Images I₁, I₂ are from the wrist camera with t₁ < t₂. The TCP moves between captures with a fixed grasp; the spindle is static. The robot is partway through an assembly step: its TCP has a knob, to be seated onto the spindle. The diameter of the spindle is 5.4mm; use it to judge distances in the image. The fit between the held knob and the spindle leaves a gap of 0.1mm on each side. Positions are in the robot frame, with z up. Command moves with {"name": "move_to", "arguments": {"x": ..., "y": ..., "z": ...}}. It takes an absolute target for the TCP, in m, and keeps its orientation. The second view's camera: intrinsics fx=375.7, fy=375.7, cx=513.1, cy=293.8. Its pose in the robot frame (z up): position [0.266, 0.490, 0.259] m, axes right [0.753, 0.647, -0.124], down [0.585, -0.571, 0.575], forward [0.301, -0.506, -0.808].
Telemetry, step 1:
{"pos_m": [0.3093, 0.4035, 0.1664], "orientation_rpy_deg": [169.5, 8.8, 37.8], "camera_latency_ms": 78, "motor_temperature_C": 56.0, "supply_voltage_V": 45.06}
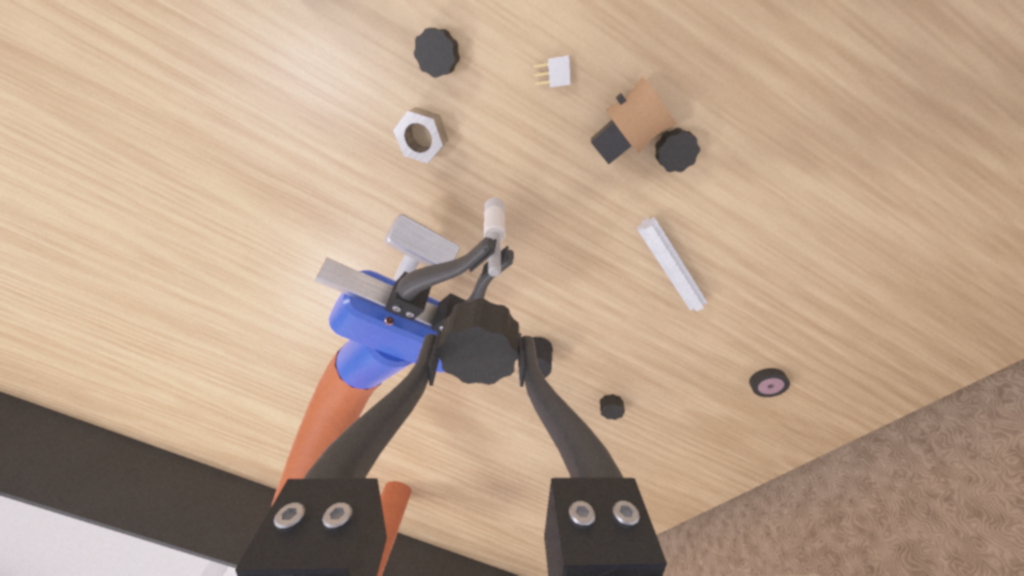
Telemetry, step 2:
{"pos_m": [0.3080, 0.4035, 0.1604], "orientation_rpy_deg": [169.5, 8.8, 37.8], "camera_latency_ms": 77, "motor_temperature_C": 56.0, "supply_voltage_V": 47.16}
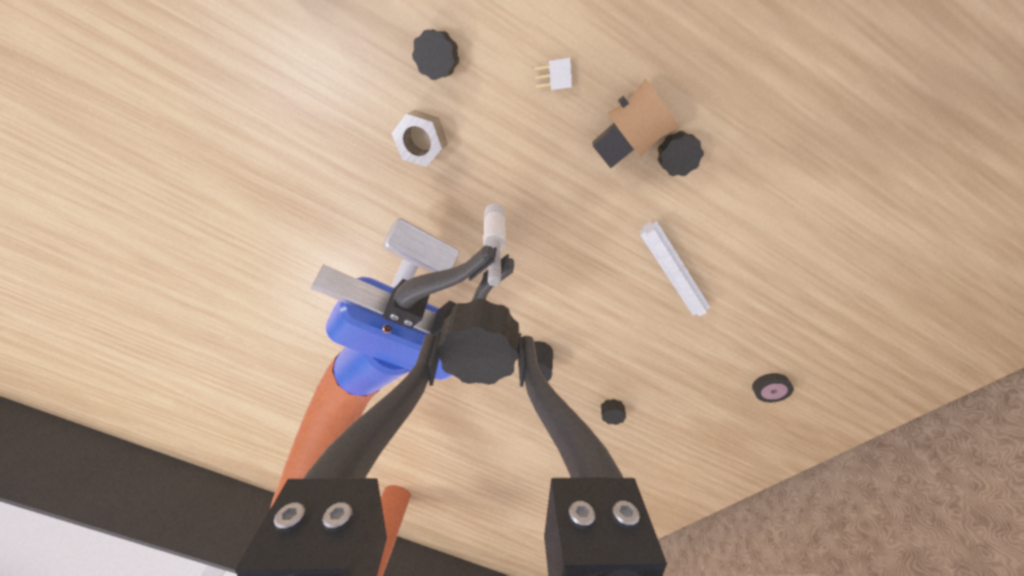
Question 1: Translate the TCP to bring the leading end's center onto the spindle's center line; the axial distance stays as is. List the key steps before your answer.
Now at [0.3080, 0.4035, 0.1604]
Move by [0.0035, 0.0028, -0.0007]
x: 0.3080 + 0.0035 = 0.3115
y: 0.4035 + 0.0028 = 0.4063
z: 0.1604 - 0.0007 = 0.1597
So: {"name": "move_to", "arguments": {"x": 0.3115, "y": 0.4063, "z": 0.1597}}
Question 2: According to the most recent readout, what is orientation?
[169.5, 8.8, 37.8]
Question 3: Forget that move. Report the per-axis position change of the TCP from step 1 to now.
[-0.0013, 0.0000, -0.0060]
